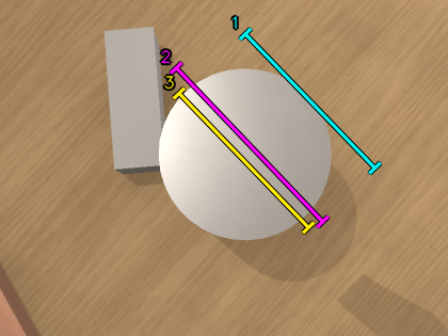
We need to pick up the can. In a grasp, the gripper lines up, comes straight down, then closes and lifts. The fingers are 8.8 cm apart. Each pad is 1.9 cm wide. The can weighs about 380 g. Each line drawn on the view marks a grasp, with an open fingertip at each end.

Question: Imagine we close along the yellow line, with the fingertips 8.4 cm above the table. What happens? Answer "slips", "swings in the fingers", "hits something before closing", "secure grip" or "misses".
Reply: secure grip
